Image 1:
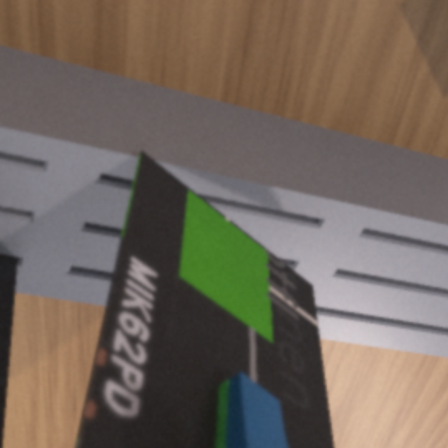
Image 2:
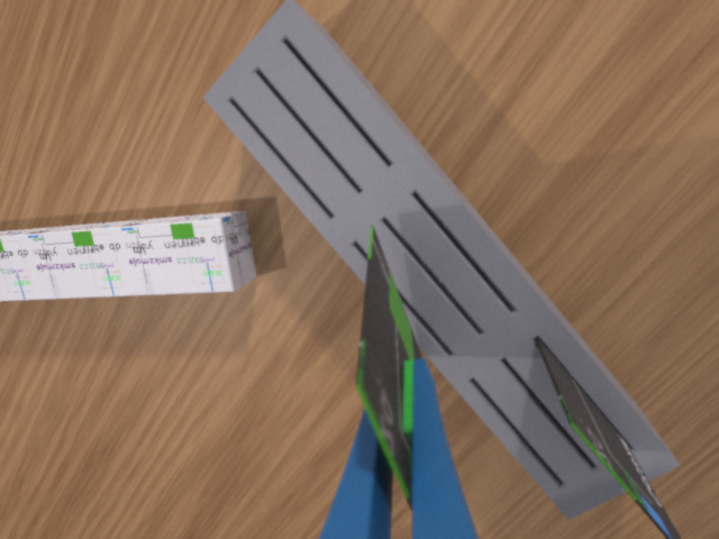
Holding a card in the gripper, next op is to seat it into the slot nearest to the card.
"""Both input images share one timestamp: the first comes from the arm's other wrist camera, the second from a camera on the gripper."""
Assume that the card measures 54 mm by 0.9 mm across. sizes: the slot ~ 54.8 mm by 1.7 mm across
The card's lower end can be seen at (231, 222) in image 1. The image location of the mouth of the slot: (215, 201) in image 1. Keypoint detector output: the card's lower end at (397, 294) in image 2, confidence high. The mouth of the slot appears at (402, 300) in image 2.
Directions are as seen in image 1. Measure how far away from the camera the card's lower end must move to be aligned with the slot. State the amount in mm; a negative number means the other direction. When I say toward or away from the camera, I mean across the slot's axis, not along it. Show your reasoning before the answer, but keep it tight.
Image 1: leading end at (231, 222), slot at (215, 201)
Image 2: leading end at (397, 294), slot at (402, 300)
Let g be the gap along the axis, d the offset away from image 1's camera, and s the offset to the right in image 1
s ≈ 2.2 mm
In image 1 it looks 5.6 mm out along the axis: 0.62 g + 0.78 d - 0.01 s = 5.6
In image 2 it looks -1.4 mm out along the axis: 0.34 g - 0.94 d + 0.04 s = -1.4
Solving: g = 4.9 mm, d = 3.3 mm
So: -3.3

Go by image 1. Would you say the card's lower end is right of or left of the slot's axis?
Right

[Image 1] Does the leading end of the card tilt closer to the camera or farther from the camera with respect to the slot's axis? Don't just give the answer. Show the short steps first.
If it were straight, the card would be seen about 41° from end-on
It's seen about 36° from end-on
Its back end leans 41 - 36 = 5° closer to the camera, so its leading end points farther from the camera
So: Farther

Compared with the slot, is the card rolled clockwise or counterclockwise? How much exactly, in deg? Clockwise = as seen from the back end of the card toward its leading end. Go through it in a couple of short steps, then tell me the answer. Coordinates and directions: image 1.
Across its leading end, its midline runs from (145, 155) to (307, 282)
Matched to the slot, that would run from (124, 187) to (334, 256)
So it's rolled about 22° clockwise
So: 22 degrees clockwise

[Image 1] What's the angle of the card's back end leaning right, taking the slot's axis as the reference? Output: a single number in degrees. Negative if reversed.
-10

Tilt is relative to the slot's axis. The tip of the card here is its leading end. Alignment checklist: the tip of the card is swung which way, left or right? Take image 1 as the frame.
right

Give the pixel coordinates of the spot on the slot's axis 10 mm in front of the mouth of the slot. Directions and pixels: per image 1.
(223, 229)

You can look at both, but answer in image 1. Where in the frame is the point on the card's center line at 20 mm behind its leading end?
(231, 280)

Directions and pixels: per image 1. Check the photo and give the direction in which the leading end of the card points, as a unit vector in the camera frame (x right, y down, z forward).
[0.08, -0.62, 0.78]

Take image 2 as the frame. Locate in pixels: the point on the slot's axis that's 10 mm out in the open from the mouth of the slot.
(399, 309)

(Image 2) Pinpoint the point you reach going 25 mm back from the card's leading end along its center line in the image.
(399, 330)

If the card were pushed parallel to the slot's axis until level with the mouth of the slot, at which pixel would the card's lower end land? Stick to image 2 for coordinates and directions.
(399, 290)

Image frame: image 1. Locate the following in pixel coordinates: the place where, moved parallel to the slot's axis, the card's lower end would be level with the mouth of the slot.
(227, 209)

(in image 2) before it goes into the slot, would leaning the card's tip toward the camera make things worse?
yes

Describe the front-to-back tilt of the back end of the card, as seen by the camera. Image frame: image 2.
Leaning away from the camera

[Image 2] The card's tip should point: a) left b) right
b
